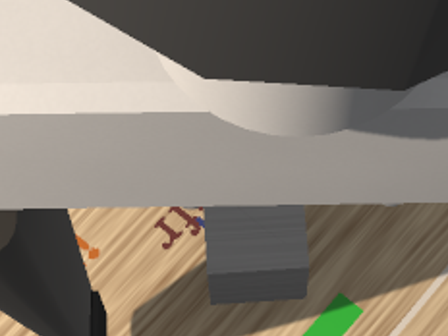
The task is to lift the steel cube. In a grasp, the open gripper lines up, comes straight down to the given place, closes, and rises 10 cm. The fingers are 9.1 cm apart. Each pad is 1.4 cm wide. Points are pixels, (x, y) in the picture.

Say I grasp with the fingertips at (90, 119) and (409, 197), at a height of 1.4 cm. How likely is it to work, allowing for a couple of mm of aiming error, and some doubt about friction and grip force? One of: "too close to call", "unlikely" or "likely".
unlikely
